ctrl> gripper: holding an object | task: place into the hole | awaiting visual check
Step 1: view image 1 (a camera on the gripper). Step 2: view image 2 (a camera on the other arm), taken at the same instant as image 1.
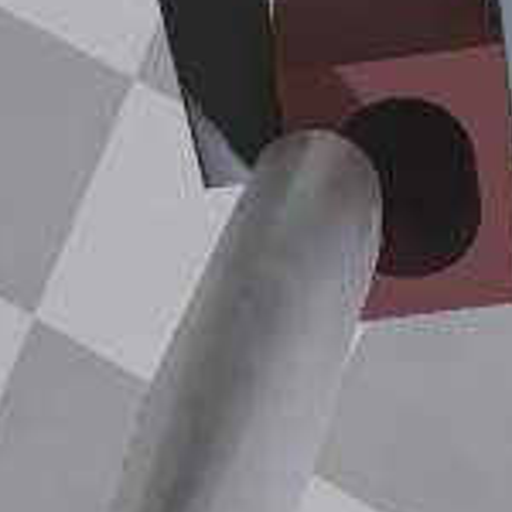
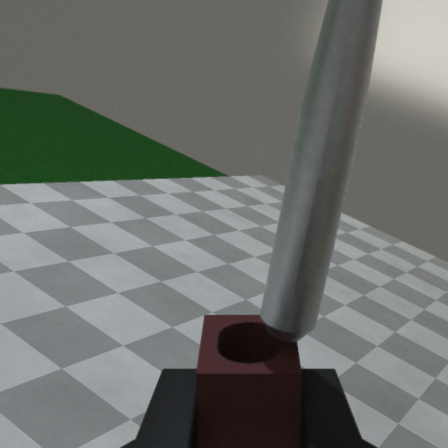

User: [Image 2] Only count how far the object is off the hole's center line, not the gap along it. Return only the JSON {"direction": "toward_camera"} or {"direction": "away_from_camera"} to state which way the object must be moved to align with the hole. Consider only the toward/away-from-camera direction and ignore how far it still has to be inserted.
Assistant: {"direction": "away_from_camera"}

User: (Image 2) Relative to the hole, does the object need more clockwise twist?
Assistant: No.

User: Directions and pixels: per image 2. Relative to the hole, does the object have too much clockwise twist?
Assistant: Yes.

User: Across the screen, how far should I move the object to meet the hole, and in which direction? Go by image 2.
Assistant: 8.0 mm to the left

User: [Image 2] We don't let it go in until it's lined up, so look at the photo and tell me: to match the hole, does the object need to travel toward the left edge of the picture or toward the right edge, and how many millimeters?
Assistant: Toward the left edge, 8.0 mm

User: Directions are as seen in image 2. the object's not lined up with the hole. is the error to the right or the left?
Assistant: to the right

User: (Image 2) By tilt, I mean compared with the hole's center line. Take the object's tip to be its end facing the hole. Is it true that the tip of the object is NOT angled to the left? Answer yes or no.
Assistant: no

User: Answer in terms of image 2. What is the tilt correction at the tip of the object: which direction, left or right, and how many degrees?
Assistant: Right, 9.9°
